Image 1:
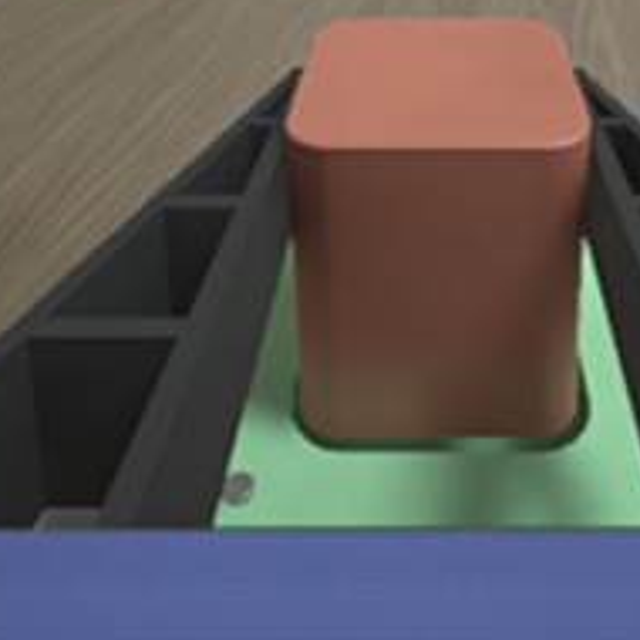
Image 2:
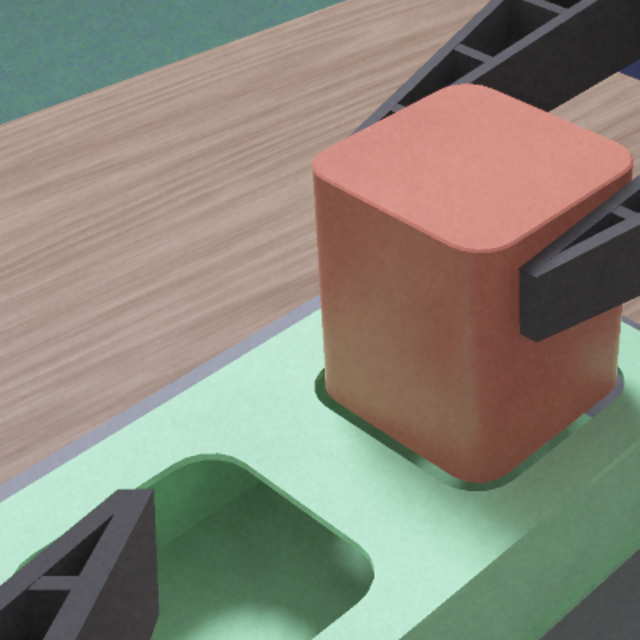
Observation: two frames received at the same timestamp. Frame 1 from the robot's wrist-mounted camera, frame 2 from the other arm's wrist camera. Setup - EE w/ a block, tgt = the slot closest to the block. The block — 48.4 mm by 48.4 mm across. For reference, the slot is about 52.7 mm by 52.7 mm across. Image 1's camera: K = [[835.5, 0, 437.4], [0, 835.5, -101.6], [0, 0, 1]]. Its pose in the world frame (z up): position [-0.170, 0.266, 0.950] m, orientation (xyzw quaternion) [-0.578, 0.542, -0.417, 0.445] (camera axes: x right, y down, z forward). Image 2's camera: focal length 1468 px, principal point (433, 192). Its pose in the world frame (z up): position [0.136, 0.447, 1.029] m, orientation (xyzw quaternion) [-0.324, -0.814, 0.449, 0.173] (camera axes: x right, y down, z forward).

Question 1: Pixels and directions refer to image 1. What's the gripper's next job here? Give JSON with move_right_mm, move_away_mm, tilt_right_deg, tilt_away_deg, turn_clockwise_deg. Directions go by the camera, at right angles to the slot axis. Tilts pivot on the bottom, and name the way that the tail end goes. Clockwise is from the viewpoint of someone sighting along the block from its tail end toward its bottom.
{"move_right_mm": 0.5, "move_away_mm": 0.0, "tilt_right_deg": 0, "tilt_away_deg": 0, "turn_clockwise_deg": 0}
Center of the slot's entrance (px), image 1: (440, 331)
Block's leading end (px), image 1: (438, 331)
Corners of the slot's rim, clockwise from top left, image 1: (323, 243), (557, 243), (601, 453), (281, 453)
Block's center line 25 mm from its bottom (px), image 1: (438, 219)
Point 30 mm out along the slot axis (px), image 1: (441, 197)
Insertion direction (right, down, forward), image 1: [0.00, 0.97, 0.26]
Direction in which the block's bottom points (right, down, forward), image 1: [0.00, 0.97, 0.26]
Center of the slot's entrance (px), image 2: (469, 381)
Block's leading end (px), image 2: (471, 381)
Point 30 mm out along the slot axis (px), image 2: (470, 266)
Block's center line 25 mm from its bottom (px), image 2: (472, 286)
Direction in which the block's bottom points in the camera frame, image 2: [0.01, 0.84, 0.54]
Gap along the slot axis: 0.2 mm
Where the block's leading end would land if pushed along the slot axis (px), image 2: (471, 382)
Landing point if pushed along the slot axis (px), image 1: (438, 331)
